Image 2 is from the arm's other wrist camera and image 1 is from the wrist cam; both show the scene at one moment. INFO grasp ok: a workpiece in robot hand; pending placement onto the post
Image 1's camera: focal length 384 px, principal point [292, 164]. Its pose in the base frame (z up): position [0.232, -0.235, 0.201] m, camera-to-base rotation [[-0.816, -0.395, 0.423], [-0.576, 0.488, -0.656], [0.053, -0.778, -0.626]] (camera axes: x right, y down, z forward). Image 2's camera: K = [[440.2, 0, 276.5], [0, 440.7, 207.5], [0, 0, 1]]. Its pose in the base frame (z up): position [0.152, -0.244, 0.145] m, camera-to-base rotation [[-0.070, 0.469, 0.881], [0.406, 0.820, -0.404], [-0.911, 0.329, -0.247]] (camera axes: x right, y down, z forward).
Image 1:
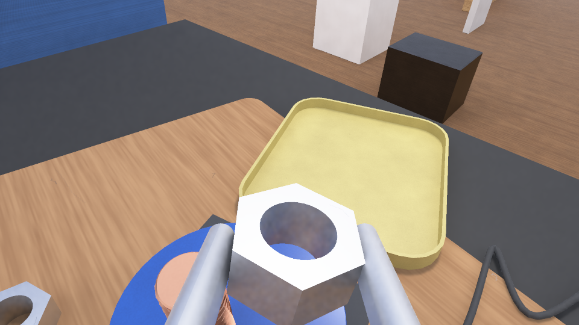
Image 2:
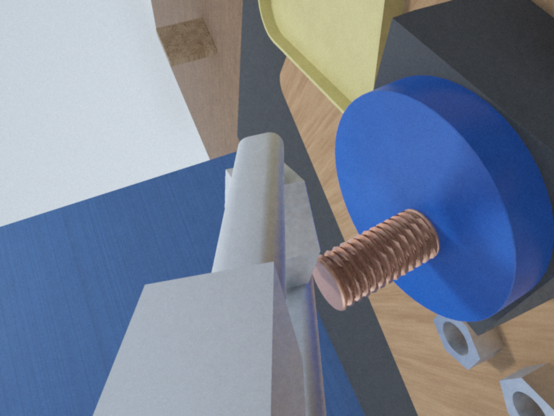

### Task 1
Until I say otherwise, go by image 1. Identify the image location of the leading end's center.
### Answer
[287, 270]
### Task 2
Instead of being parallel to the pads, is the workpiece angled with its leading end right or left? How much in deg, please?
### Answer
left, 10°
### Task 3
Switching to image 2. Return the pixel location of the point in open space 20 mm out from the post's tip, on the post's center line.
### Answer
[274, 314]
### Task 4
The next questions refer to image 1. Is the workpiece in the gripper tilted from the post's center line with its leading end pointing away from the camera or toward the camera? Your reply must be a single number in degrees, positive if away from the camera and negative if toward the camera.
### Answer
-5
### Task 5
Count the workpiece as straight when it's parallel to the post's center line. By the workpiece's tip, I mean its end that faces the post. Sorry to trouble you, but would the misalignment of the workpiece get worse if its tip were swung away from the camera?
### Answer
No
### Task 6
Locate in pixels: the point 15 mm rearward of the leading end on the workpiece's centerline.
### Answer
[297, 234]
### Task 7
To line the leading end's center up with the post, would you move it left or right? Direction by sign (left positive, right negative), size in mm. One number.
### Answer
28
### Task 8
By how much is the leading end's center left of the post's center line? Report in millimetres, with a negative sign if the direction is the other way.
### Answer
-28
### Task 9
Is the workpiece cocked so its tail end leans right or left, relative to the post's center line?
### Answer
right
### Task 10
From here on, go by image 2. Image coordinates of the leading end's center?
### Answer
[295, 220]
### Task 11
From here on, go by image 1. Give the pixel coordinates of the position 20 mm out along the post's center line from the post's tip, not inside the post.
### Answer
[173, 239]
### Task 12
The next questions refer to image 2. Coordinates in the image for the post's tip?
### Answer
[326, 285]
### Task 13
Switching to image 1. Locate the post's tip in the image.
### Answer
[188, 278]
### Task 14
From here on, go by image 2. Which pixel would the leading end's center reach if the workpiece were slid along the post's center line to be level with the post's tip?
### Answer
[310, 213]
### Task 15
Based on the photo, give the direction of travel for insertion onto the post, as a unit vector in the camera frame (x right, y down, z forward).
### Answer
[0.86, -0.41, 0.30]
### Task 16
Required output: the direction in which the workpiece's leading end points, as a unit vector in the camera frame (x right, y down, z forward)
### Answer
[0.94, -0.20, 0.27]
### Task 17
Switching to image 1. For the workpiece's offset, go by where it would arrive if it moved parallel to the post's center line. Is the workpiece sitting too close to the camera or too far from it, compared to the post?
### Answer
Too close
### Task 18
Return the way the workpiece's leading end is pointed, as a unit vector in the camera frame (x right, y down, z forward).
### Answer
[-0.18, 0.80, 0.58]
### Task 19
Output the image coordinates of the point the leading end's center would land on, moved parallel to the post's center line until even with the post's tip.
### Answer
[287, 280]
